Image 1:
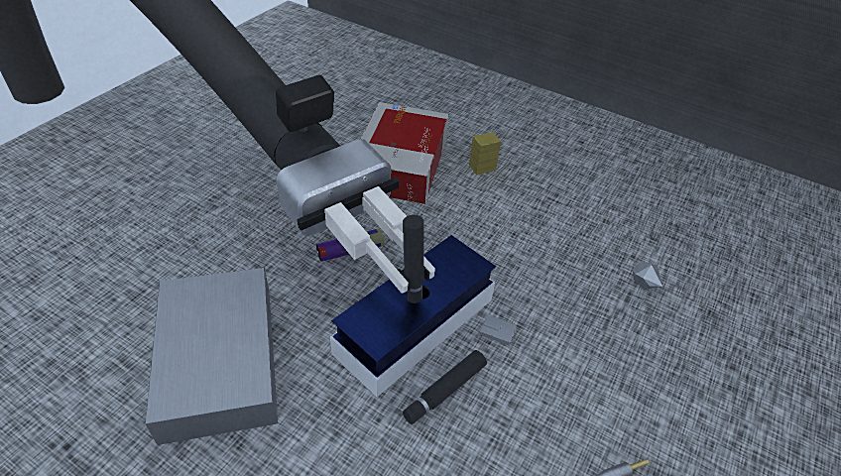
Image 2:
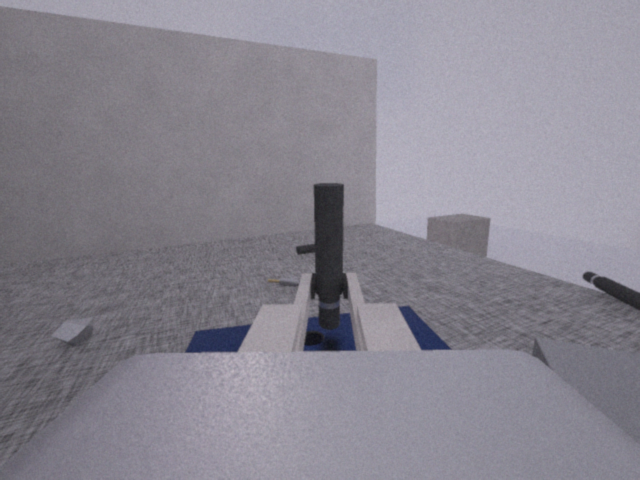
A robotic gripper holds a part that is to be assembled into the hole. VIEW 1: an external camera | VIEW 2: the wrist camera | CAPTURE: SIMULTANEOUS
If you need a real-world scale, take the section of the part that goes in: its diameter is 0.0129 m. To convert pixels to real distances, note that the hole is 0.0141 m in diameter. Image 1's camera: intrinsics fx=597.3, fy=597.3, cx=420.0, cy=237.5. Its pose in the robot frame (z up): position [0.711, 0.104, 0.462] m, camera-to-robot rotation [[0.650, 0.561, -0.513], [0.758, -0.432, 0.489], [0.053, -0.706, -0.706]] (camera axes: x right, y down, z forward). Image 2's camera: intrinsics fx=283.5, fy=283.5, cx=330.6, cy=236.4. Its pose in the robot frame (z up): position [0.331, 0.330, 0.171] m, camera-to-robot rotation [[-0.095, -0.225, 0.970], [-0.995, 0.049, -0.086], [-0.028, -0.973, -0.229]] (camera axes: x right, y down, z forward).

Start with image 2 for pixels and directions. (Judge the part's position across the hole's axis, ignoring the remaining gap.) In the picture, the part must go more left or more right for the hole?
More left
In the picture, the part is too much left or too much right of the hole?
Too much right
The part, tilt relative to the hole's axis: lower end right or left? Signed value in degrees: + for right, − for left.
-1
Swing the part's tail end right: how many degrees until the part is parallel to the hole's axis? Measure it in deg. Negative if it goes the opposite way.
-1
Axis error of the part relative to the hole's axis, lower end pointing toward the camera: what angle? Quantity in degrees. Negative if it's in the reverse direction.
-4
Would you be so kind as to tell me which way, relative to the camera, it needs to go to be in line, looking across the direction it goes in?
Toward the camera
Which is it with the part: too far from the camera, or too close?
Too far from the camera, 4.9 mm.
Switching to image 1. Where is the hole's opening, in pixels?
(421, 292)
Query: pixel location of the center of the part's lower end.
(414, 297)
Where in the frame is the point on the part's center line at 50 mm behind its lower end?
(413, 254)
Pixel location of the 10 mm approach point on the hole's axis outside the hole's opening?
(421, 284)
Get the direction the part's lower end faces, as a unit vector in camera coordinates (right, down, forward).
[0.00, 0.73, 0.68]
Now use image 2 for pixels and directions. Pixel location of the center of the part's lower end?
(329, 323)
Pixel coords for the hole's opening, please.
(311, 337)
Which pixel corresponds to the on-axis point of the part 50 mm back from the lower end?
(329, 244)
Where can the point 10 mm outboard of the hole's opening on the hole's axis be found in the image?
(310, 322)
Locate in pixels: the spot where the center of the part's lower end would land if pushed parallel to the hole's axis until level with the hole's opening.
(329, 332)
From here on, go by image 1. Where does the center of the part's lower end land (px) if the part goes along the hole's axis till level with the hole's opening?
(414, 301)
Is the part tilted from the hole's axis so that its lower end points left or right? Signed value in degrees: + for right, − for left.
3
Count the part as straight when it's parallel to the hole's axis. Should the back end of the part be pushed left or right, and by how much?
Right, 3°
